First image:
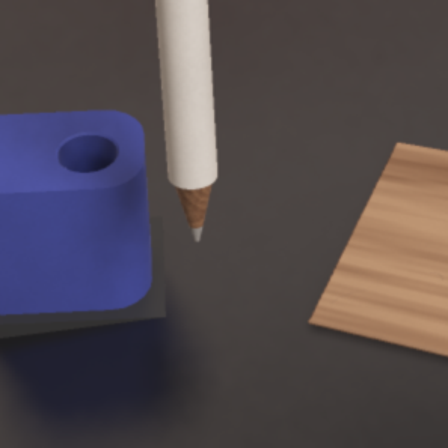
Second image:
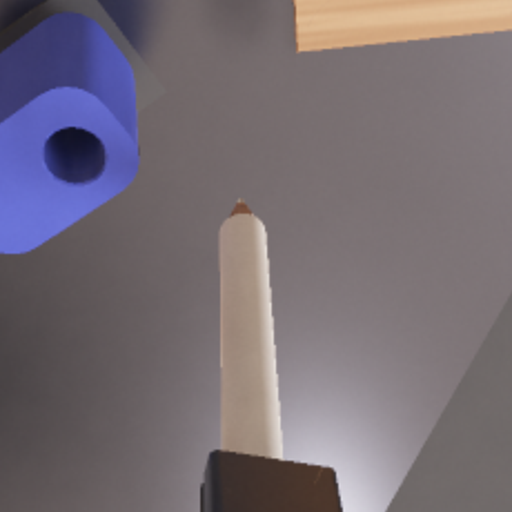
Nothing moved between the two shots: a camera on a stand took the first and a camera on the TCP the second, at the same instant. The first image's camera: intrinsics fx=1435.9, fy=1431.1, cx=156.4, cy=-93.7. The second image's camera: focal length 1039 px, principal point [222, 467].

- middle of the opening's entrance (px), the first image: [87, 151]
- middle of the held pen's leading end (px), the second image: [240, 199]
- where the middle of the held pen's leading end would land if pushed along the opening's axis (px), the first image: [197, 241]
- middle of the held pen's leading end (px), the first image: [197, 240]
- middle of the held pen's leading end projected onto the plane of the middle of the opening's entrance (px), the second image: [240, 199]
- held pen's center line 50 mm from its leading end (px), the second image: [247, 335]
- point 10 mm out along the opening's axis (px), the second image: [73, 183]
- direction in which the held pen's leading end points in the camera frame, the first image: [0.06, 0.92, 0.39]
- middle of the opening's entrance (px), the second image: [74, 156]
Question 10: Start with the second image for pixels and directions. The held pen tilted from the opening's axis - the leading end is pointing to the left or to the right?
right
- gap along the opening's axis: 0 mm
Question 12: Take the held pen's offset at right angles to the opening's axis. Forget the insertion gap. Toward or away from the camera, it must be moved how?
Toward the camera
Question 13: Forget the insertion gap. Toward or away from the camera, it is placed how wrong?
Too far away from the camera
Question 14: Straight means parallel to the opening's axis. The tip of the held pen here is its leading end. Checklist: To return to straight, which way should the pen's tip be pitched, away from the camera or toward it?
The tip should be pitched 5° toward the camera.
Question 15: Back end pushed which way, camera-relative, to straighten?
Away from the camera.
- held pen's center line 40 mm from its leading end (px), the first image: [185, 56]
